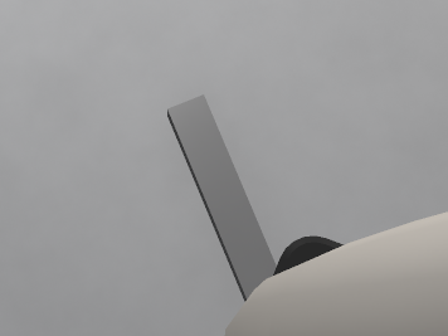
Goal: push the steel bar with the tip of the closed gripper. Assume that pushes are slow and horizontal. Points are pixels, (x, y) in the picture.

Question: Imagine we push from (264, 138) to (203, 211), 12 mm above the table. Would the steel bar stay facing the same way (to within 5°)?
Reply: No.
